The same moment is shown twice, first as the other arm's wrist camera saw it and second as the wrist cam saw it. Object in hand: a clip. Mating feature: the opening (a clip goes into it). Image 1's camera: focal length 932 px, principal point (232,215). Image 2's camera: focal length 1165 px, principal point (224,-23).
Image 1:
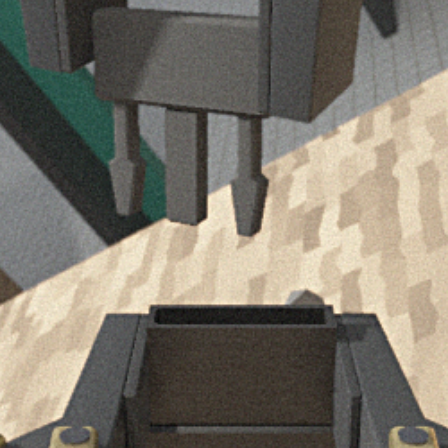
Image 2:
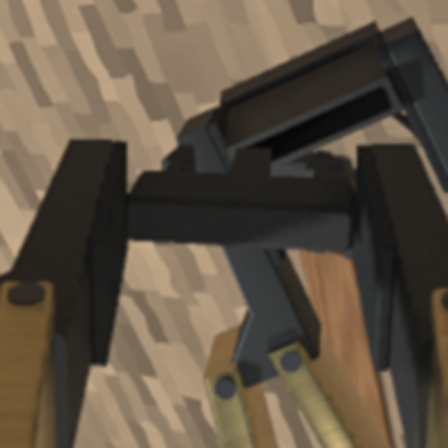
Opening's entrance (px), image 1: (241,316)
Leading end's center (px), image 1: (187,221)
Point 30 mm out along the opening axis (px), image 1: (242,173)
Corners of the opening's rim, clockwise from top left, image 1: (155,308), (327,308), (329,324), (153,324)
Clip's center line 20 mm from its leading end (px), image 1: (186,117)
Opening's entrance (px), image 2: (313,130)
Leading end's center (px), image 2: (254,159)
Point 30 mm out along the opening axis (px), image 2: (321,194)
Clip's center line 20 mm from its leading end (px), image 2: (246,190)
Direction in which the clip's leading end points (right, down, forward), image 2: [0.09, -0.11, 0.99]
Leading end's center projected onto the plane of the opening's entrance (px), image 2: (254,124)
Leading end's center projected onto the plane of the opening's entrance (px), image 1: (189,298)

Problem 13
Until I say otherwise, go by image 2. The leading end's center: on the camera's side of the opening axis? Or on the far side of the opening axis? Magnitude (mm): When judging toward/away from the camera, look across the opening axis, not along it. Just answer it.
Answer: 1.7 mm to the camera's side

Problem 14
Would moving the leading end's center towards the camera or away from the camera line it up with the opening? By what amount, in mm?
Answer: 1.7 mm away

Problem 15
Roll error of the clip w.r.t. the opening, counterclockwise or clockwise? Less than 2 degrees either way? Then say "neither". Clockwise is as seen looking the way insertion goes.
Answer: Clockwise

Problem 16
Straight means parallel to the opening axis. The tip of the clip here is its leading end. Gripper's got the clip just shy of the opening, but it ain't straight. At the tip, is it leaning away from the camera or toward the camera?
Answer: Away

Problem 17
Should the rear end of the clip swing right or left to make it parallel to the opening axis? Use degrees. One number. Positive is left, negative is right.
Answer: -3
